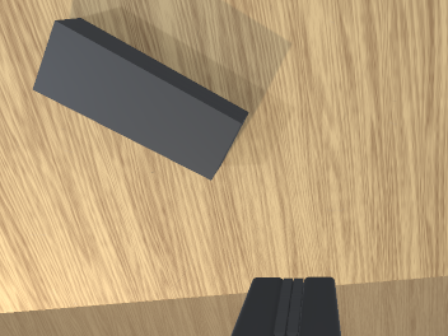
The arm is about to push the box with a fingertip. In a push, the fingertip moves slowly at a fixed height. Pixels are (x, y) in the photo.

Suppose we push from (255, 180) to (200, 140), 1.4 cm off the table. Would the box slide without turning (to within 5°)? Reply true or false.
true
